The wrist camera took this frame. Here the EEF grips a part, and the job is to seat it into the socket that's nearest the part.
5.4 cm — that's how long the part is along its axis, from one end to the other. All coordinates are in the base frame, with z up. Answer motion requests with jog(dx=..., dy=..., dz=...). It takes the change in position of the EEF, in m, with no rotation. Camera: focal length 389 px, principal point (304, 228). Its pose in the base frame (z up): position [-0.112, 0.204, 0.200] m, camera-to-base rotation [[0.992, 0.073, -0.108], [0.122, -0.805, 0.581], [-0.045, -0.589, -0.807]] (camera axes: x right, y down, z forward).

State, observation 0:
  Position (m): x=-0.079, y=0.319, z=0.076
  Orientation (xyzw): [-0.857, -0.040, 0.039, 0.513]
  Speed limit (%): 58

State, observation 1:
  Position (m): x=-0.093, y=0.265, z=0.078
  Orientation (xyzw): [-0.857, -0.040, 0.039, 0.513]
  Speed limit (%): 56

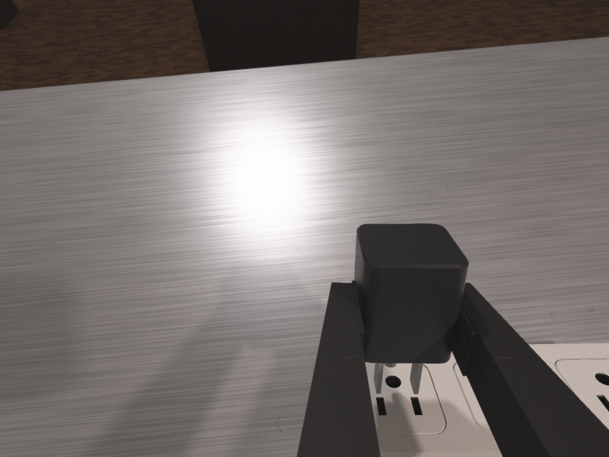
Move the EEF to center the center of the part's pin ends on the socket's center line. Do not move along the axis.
jog(dx=0.002, dy=0.002, dz=-0.001)
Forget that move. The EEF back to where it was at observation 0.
jog(dx=0.014, dy=0.054, dz=-0.002)
